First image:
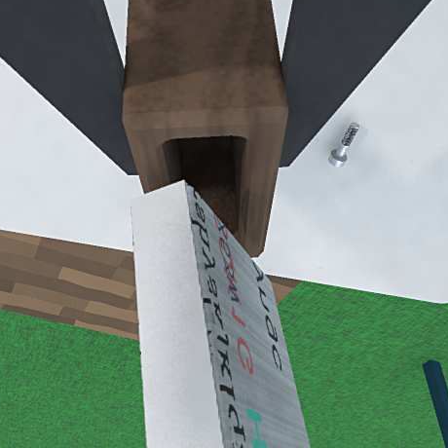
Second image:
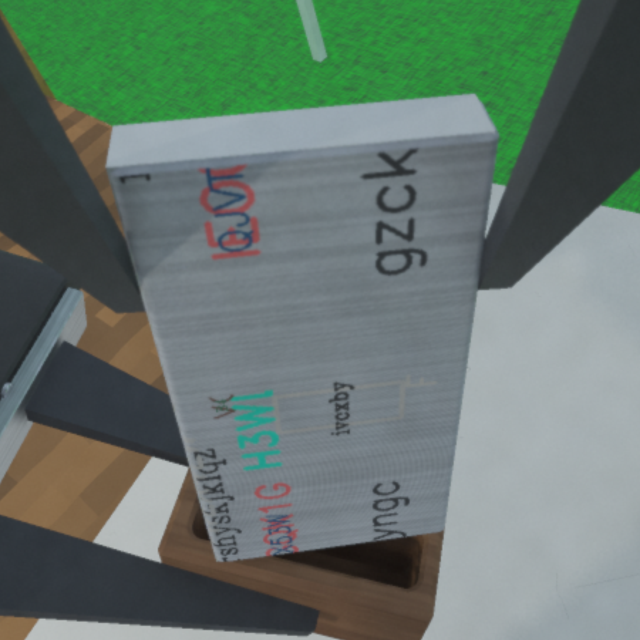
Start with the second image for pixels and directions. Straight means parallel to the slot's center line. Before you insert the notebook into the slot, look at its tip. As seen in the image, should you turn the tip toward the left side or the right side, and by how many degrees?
The left side, 5.5 degrees
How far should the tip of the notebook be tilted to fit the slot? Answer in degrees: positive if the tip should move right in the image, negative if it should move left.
-5.5°
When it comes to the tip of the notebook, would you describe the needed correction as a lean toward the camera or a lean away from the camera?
Away
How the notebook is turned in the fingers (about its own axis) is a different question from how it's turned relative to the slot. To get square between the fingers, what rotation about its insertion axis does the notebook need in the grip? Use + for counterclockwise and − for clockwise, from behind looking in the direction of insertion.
-3.8°
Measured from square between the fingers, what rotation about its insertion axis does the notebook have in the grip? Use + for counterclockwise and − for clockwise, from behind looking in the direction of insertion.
3.8°
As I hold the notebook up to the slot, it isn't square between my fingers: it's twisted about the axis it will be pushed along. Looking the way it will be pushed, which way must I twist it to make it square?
Clockwise
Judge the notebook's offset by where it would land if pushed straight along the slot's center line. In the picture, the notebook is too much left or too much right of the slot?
Too much right
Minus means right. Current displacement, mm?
-6 mm
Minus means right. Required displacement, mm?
6 mm
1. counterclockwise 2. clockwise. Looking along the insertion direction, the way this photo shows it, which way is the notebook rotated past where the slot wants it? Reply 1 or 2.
1
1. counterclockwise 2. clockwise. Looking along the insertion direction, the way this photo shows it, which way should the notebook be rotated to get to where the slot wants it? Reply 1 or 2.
2
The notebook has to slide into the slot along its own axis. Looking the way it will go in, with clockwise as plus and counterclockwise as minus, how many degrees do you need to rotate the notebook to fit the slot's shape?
+19.8°
